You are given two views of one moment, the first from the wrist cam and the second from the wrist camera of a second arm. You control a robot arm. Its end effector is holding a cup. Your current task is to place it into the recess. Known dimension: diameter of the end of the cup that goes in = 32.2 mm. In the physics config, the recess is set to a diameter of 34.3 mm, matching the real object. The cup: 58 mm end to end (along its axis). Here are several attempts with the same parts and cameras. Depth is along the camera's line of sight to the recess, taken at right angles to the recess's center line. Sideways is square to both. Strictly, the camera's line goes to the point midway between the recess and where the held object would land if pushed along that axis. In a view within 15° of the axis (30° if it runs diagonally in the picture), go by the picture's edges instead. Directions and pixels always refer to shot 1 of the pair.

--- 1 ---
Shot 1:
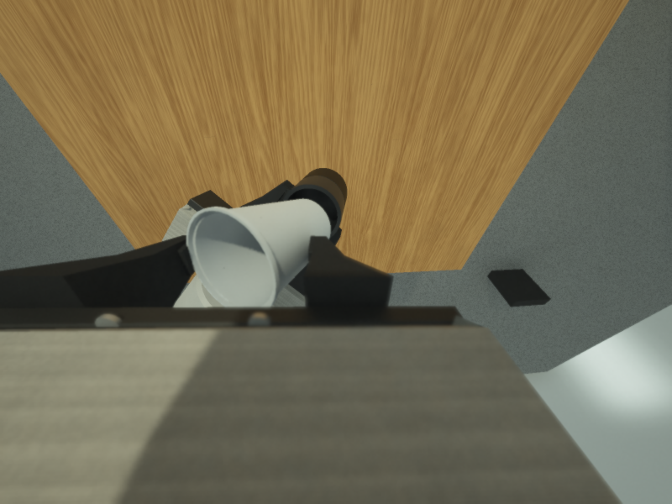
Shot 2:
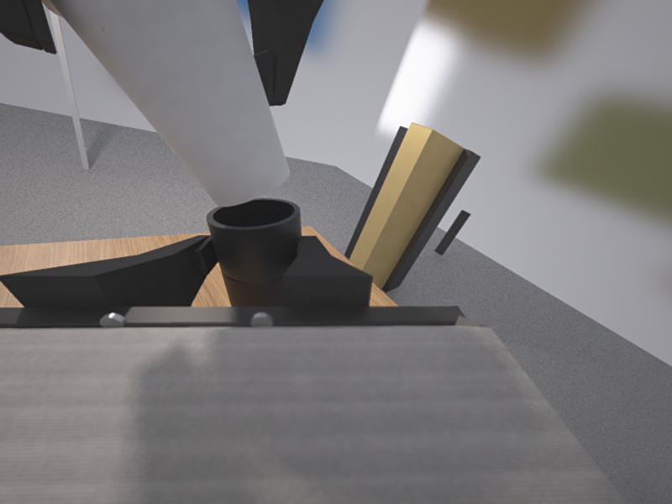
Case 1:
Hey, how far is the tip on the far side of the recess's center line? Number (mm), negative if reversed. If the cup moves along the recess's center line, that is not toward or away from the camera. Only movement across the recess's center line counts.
+2
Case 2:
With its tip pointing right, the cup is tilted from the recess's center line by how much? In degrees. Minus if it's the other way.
+19
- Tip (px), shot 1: (306, 226)
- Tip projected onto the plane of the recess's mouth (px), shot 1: (310, 218)
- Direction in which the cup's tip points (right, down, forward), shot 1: [0.42, -0.37, 0.83]

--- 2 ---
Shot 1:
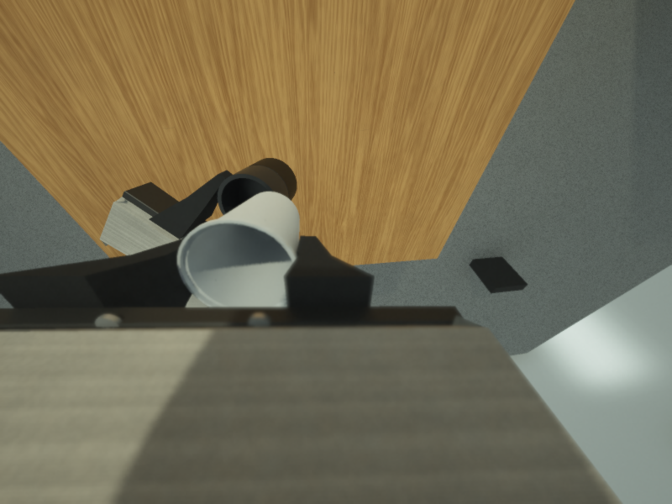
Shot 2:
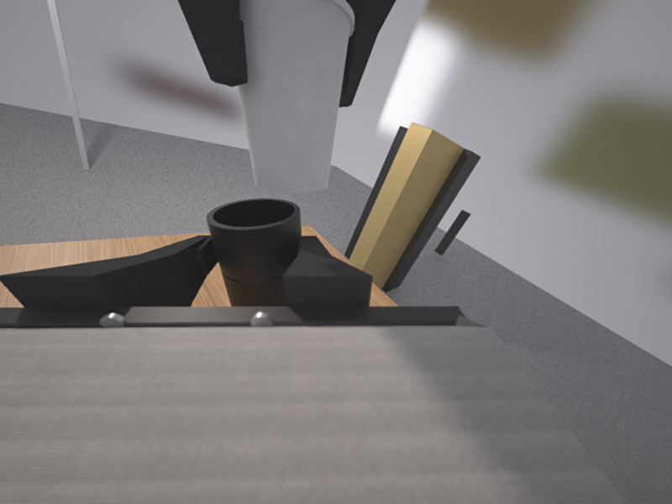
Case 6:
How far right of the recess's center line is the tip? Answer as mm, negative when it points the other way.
+18
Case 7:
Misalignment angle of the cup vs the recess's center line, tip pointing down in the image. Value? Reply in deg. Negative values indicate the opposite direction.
+1
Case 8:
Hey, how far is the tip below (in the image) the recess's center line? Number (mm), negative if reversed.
+4
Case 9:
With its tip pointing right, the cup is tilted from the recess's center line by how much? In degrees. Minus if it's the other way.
-5
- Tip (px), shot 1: (272, 218)
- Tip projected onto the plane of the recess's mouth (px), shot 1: (277, 212)
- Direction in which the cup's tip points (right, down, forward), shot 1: [-0.03, -0.51, 0.86]

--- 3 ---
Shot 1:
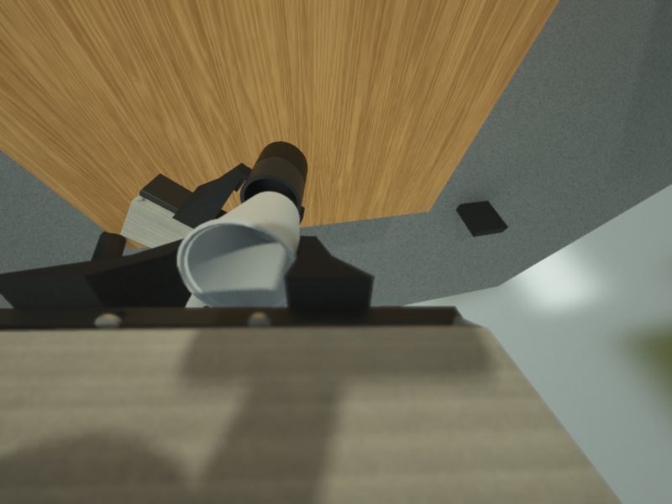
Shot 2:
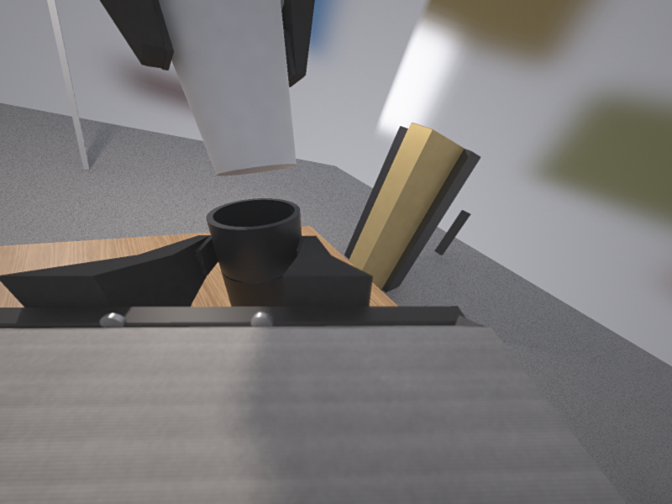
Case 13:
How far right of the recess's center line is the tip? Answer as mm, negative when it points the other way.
+4
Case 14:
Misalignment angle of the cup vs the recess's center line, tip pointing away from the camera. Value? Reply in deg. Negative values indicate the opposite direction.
+14
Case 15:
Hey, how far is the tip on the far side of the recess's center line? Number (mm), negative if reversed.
-2
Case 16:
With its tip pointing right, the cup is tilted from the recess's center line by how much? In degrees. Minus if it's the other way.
+5
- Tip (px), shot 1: (272, 218)
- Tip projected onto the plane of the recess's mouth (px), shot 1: (277, 202)
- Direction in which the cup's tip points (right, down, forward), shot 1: [-0.03, -0.51, 0.86]

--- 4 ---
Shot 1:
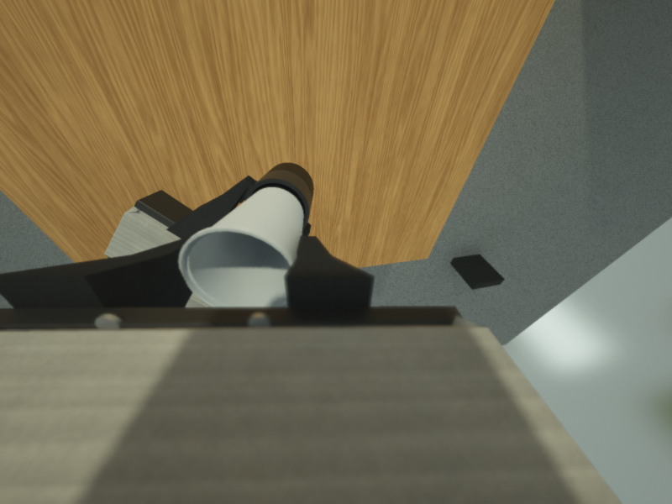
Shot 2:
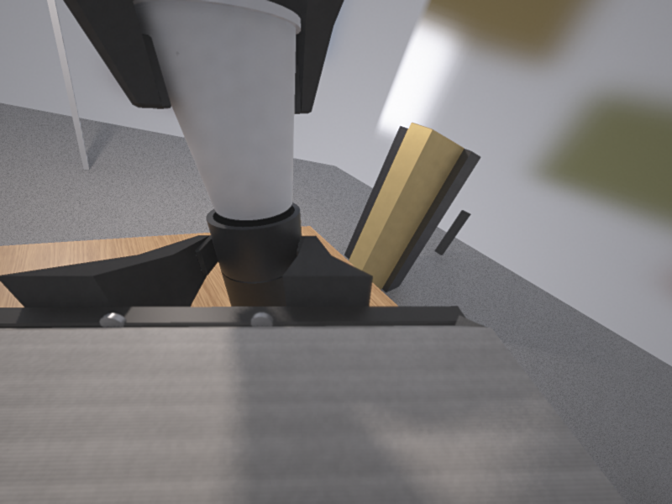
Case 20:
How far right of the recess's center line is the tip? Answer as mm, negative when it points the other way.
0
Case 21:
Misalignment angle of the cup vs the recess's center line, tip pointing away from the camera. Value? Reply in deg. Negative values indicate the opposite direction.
-6
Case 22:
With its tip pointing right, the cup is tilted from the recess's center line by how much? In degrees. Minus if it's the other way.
0
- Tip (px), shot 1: (276, 213)
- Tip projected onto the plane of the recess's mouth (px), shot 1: (277, 211)
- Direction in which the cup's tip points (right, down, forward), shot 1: [0.02, -0.58, 0.81]
